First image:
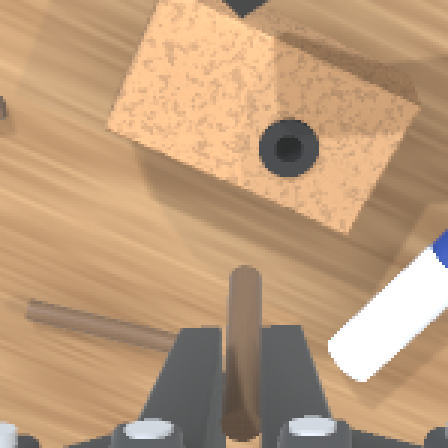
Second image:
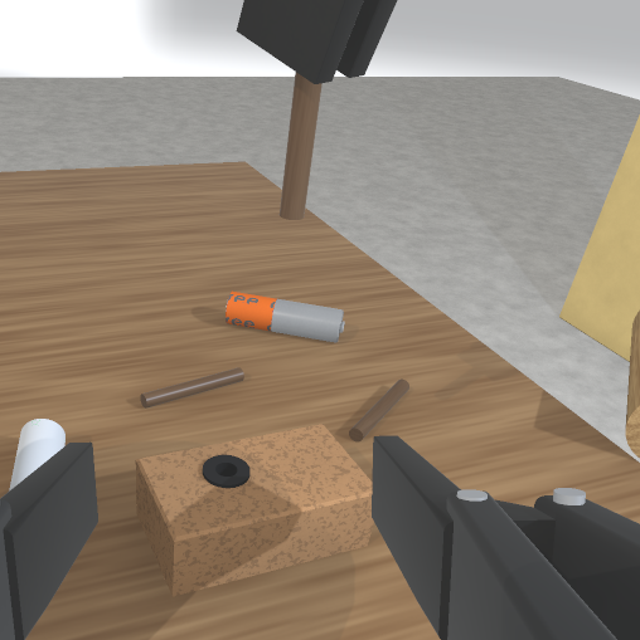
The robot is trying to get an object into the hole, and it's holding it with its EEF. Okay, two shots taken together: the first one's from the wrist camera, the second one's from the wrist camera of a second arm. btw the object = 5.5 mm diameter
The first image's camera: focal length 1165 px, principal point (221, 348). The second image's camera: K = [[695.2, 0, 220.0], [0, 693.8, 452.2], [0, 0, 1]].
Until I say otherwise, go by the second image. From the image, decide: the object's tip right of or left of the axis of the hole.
Right

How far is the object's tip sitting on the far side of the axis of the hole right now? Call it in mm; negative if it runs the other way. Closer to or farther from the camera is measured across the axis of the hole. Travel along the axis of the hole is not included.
3.8

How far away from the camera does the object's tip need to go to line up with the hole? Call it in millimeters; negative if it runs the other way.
-3.8
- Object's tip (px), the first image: (245, 279)
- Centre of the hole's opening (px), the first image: (288, 149)
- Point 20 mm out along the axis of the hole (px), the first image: (290, 185)
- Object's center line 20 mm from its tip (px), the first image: (243, 341)
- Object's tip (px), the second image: (291, 215)
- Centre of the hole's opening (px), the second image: (226, 469)
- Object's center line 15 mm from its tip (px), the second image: (300, 143)
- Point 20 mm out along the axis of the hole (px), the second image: (231, 410)
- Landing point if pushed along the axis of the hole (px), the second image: (260, 464)
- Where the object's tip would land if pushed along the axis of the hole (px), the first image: (248, 128)

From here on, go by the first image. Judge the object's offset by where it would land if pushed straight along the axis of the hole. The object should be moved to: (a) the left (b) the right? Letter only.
b

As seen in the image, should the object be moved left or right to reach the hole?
Right
